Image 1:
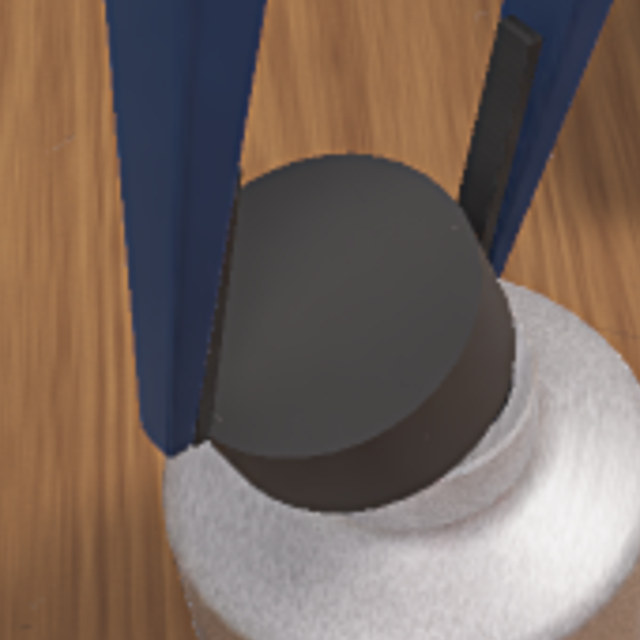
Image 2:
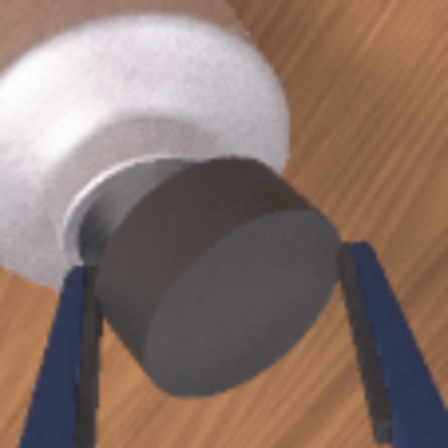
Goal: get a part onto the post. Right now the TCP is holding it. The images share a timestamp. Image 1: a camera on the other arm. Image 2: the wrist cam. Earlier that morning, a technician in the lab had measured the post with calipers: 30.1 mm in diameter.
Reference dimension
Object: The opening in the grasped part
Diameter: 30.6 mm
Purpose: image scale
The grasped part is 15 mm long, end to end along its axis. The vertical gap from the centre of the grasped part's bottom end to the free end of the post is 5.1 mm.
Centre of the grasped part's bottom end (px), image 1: (359, 363)
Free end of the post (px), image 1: (405, 371)
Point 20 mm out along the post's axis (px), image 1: (395, 257)
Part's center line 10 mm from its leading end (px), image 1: (330, 321)
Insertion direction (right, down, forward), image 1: [0.02, 0.61, 0.79]
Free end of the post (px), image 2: (153, 232)
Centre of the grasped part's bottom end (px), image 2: (194, 251)
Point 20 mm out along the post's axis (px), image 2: (187, 319)
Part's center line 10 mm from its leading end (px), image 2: (230, 289)
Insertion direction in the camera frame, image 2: [-0.23, -0.49, 0.84]
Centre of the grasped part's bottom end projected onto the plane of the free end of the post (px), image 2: (185, 230)
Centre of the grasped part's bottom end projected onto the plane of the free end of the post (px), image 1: (362, 391)
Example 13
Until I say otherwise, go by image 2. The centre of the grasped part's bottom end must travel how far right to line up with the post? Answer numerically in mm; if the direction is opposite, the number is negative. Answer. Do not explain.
-4.9
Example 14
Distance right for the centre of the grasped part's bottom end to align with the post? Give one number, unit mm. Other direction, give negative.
-4.9
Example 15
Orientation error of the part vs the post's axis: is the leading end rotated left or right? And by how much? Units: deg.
Left, 15°
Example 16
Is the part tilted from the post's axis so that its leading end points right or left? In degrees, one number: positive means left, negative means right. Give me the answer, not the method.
15
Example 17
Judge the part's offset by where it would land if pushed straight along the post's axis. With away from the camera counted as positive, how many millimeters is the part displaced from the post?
2.3 mm
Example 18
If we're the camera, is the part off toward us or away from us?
away from us
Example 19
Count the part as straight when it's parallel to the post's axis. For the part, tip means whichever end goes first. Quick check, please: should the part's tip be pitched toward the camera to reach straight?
No
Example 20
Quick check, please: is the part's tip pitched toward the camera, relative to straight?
Yes
